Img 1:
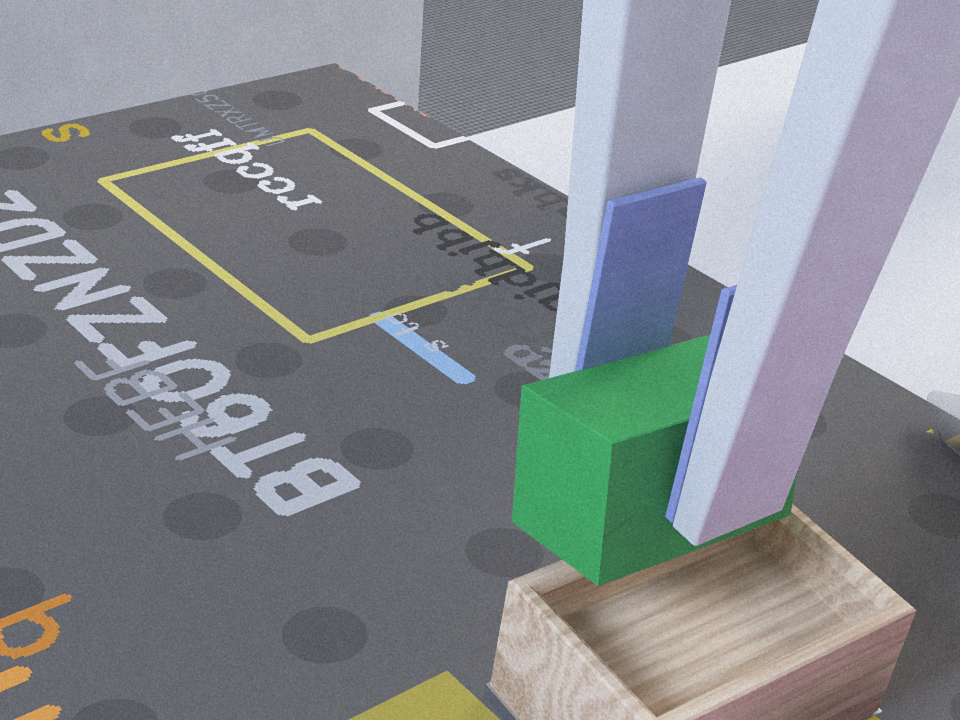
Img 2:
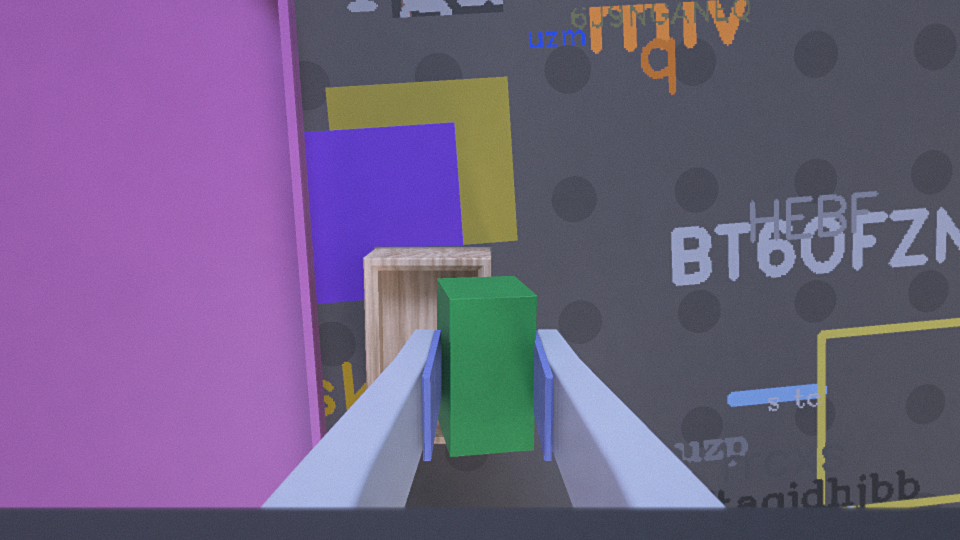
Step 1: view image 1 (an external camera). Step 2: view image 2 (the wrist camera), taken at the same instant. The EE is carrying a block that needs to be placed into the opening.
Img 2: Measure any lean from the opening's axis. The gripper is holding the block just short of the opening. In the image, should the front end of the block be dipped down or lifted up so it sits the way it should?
down
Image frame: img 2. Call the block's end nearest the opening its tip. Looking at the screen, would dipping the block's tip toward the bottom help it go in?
Yes
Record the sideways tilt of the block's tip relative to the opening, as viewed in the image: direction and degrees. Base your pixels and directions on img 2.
Left, 11°
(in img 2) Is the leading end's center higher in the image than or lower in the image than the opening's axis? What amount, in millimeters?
Higher, 2.9 mm
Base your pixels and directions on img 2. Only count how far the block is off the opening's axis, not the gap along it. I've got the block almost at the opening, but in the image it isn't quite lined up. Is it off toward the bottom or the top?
top
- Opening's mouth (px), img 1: (715, 594)
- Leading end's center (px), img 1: (652, 519)
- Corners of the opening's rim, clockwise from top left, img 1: (542, 586), (763, 496), (883, 601), (658, 709)
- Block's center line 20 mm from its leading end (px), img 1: (666, 401)
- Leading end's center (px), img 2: (475, 347)
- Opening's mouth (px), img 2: (428, 352)
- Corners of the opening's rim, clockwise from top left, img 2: (376, 271), (477, 271), (477, 431), (380, 431)
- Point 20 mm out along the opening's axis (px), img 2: (422, 374)
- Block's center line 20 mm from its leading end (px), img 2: (490, 373)
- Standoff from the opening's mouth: 5.7 mm
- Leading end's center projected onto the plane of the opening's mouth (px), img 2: (475, 342)
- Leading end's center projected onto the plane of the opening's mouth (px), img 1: (646, 547)
